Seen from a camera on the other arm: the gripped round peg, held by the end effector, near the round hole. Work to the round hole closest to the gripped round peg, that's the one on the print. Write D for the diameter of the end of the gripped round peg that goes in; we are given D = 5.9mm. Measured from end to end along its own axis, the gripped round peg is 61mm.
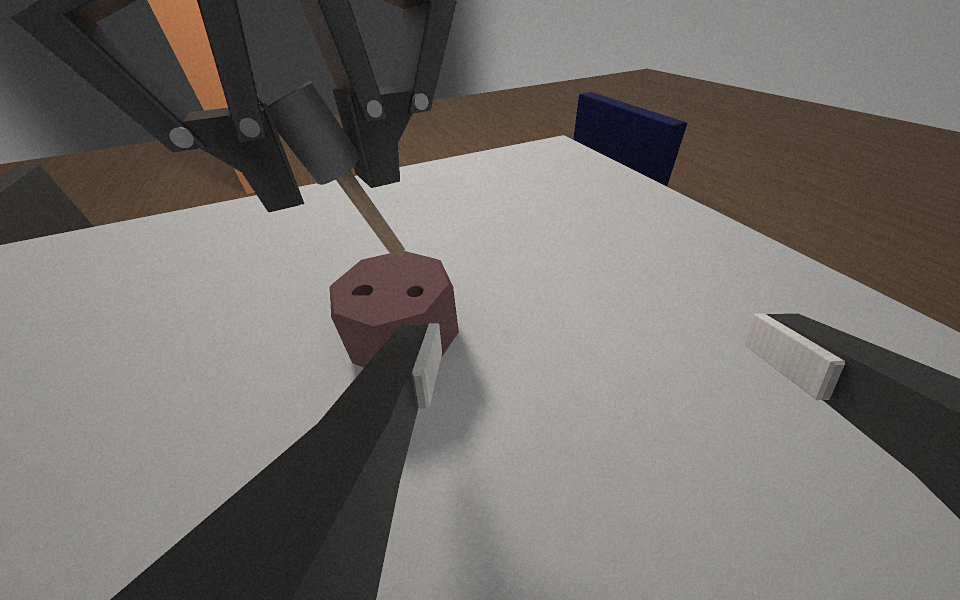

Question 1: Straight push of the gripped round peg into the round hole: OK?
Not yet. Swing the gripped round peg's top 21 deg right and 7 deg closer to the camera, pivoting on its leading end. Move the gripped round peg 2.8 mm right and 1.4 mm closer to the camera. Then push it straight in.
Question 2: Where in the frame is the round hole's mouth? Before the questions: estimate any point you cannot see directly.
(415, 291)
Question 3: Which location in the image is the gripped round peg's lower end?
(399, 254)
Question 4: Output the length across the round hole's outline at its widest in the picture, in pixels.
16
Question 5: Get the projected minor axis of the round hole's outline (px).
10
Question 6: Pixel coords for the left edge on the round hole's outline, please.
(407, 293)
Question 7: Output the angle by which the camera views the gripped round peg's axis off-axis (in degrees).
66
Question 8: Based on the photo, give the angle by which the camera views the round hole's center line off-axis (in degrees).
51
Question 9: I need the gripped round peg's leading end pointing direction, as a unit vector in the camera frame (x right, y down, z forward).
[0.41, 0.68, 0.61]
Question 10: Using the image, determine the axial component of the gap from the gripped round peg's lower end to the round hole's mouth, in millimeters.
19.2
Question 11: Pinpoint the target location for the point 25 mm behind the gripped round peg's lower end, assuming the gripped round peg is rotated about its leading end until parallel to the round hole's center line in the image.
(385, 195)
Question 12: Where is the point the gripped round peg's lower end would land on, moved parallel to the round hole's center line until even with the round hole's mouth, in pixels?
(408, 290)
